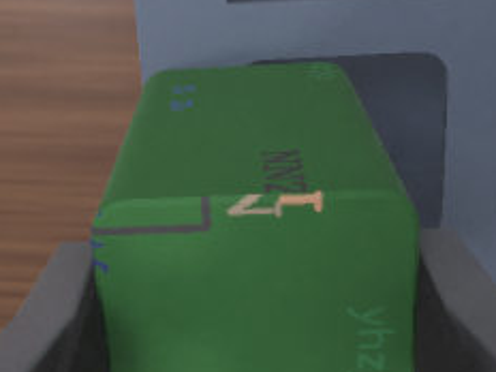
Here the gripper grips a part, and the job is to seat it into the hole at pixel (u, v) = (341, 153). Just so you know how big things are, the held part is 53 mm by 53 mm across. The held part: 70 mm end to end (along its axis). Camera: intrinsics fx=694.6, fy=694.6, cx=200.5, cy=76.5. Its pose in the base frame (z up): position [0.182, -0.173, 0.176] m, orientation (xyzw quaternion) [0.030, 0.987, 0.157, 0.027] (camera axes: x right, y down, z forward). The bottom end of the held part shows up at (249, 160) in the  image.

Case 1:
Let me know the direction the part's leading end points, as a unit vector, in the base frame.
[0.00, 0.00, -1.00]
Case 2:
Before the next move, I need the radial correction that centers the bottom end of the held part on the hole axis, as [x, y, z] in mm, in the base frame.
[-24.2, -0.7, 0.0]
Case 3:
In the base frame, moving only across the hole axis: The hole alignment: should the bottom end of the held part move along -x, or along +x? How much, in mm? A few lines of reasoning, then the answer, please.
Move right ≈ 24.0 mm, along [-0.99, -0.15, 0.00]
Move farther from the camera ≈ 3.0 mm, along [-0.15, 0.99, 0.00]
x: 24.0 × -0.99 + 3.0 × -0.15 = -24.2 mm
Answer: -x, 24.2 mm
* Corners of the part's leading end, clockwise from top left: (144, 73), (346, 63), (346, 241), (161, 248)
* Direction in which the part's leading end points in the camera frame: [0.04, -0.31, 0.95]
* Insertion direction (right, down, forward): [0.04, -0.31, 0.95]
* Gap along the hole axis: 0.2 mm
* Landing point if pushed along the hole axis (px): (249, 160)
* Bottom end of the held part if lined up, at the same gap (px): (341, 154)
